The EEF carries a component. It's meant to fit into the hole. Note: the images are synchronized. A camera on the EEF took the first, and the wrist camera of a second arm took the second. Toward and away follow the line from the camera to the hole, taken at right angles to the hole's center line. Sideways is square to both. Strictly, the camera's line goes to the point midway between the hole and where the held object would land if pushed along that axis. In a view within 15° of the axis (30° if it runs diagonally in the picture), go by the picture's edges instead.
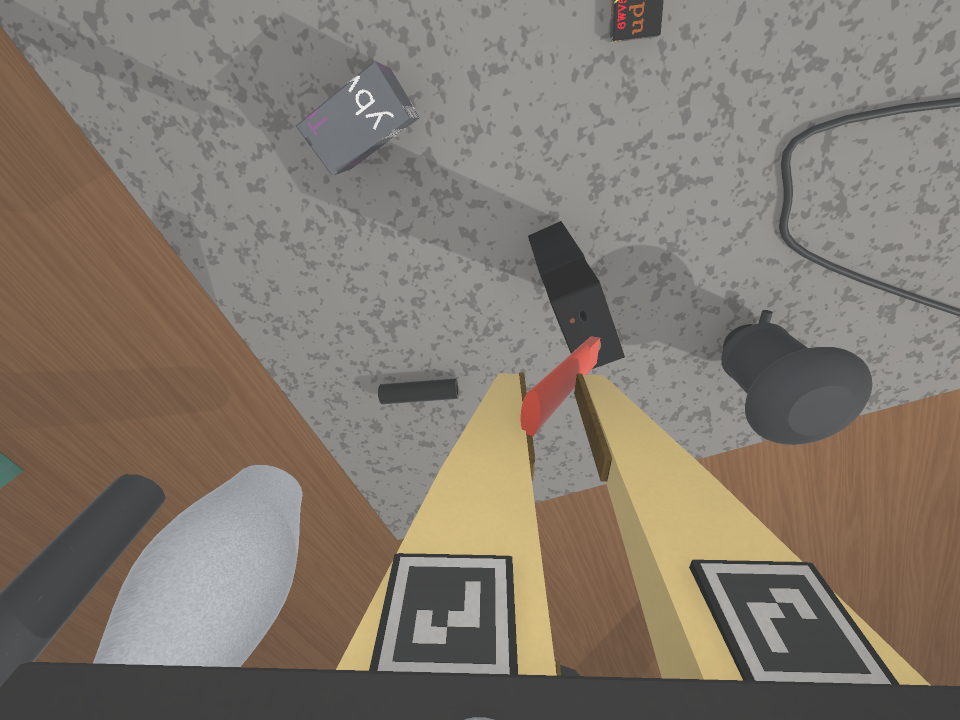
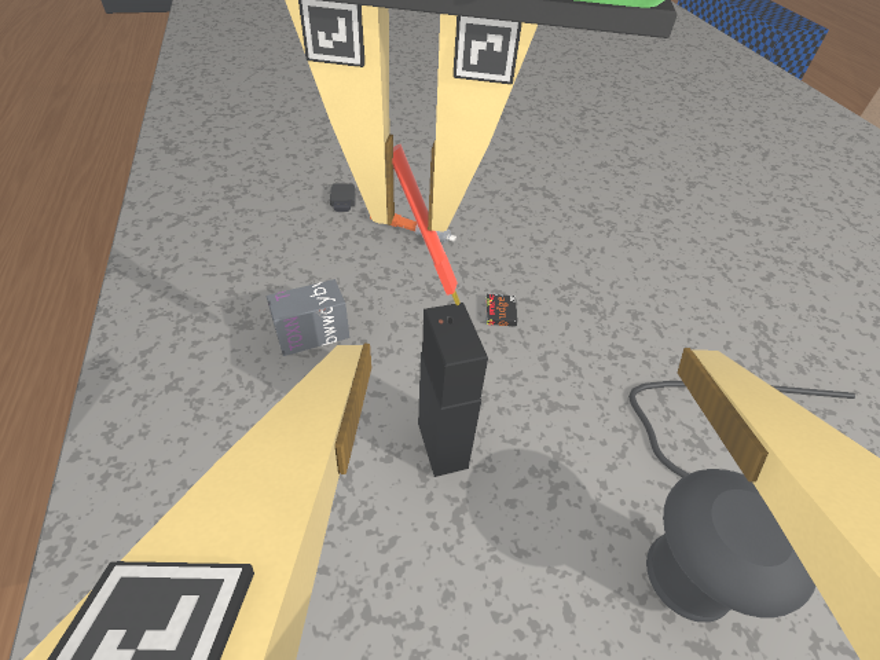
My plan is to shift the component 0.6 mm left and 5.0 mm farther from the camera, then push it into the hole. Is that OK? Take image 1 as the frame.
Not yet. That move goes the wrong way. Swing the component's tail end 16 deg right and 24 deg farther from the camera, pivoting on its tip. Roll it 25 deg counterclockwise, as seen from its tail end. Shift the component 0.6 mm left and 5.0 mm closer to the camera. Then slide it straight in.
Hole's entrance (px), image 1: [583, 315]
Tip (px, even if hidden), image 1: [598, 344]
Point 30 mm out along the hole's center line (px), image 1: [601, 355]
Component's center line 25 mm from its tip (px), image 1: [580, 363]
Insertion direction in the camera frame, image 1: [0.02, -0.50, 0.87]
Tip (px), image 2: [458, 303]
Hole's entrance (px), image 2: [450, 320]
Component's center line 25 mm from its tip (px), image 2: [436, 250]
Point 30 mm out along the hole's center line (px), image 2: [455, 268]
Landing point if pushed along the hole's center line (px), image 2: [455, 328]
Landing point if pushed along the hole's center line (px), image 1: [589, 326]
